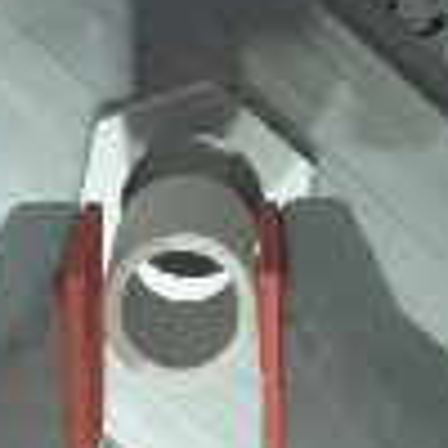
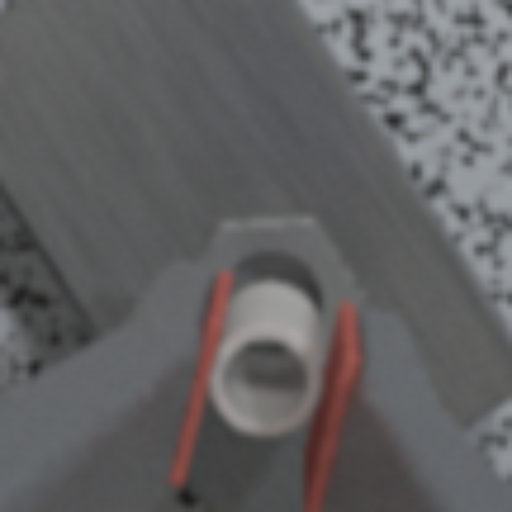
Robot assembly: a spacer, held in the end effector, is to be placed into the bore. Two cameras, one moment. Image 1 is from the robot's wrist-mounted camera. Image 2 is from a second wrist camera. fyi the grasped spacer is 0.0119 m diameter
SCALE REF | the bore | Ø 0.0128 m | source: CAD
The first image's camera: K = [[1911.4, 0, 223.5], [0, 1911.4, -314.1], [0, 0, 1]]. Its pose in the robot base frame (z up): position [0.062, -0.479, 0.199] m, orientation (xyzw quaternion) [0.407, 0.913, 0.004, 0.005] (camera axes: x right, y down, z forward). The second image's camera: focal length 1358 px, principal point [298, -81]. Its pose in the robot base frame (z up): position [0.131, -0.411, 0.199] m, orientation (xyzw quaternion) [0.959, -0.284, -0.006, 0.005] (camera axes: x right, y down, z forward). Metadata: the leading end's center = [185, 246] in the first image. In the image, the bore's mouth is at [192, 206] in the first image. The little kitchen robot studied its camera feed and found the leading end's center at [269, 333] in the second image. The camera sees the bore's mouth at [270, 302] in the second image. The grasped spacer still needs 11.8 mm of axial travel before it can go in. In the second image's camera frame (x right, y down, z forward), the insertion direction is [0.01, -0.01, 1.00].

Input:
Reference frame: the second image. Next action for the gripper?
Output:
It's lined up and straight, so guide it straight in.
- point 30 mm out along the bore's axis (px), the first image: [182, 324]
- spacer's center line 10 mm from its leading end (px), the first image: [182, 286]
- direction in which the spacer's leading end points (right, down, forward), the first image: [0.01, -0.01, 1.00]
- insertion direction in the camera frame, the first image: [0.01, -0.01, 1.00]
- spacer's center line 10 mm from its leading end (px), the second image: [267, 363]
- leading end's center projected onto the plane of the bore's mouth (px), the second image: [272, 303]
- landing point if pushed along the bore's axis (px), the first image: [189, 205]
